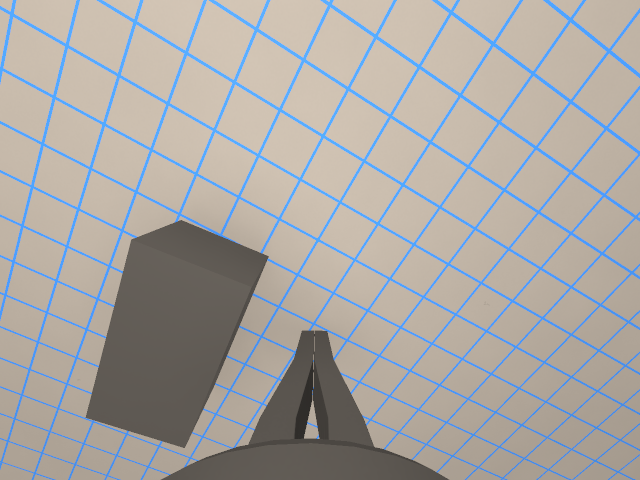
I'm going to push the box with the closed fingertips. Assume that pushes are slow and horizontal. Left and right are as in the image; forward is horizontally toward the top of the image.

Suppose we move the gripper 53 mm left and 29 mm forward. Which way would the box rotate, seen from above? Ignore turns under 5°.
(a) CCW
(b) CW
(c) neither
a
